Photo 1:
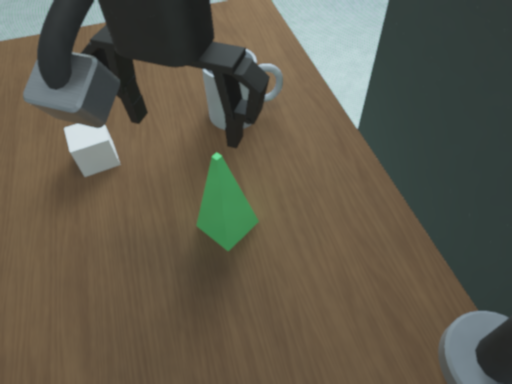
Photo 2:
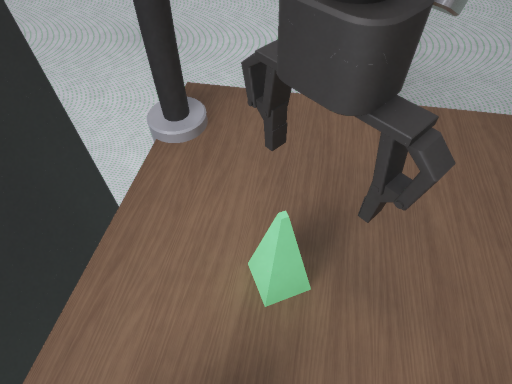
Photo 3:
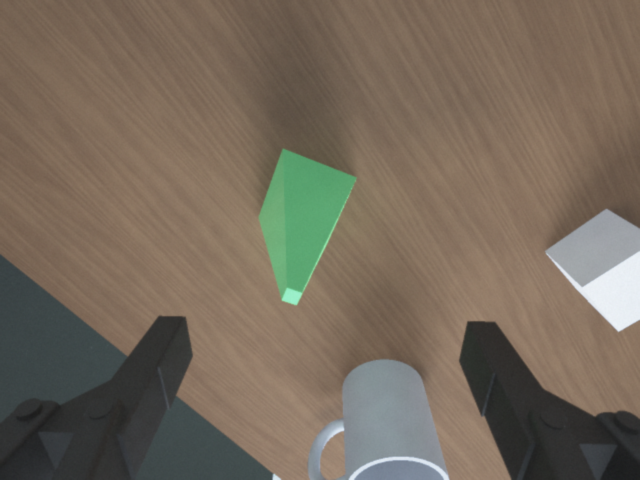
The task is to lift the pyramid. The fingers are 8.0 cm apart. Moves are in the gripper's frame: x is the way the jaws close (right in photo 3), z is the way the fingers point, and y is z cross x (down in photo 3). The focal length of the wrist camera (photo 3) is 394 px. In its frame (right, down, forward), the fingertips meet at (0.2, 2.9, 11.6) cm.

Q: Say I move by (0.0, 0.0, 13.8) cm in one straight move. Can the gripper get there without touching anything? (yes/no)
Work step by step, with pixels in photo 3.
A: Path of the gripper's tip: (325, 339) to (327, 185)
Height above the table: 16.3 cm to 2.5 cm
After 12.1 cm, the body of the gripper hits the pyramid at (287, 287).
Answer: no
